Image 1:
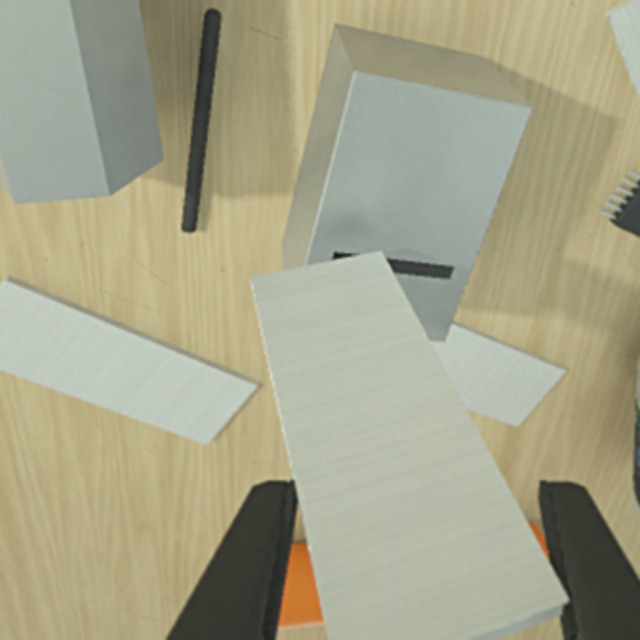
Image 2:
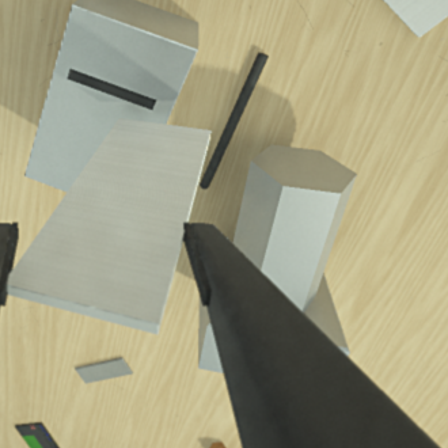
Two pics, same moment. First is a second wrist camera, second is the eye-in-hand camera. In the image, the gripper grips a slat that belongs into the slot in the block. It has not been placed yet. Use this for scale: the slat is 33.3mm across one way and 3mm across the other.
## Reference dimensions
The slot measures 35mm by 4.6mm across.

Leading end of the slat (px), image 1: x=317, y=267
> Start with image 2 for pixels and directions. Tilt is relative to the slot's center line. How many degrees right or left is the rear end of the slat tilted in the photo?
7° left.
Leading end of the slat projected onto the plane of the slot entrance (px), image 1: x=314, y=246
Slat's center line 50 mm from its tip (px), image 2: x=129, y=199
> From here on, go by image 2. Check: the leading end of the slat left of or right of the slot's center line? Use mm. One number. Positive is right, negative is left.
+22.7
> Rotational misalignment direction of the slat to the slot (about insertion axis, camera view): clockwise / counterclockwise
counterclockwise
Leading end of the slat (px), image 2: x=163, y=127
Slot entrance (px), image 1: x=393, y=266
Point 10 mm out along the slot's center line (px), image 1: x=400, y=288
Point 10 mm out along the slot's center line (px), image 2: x=106, y=98
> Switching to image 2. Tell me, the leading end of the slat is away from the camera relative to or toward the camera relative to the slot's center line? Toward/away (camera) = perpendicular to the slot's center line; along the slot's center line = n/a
Away
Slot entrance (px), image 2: x=111, y=89
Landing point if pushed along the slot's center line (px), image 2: x=165, y=117
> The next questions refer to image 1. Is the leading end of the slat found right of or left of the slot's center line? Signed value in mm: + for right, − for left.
-19.5
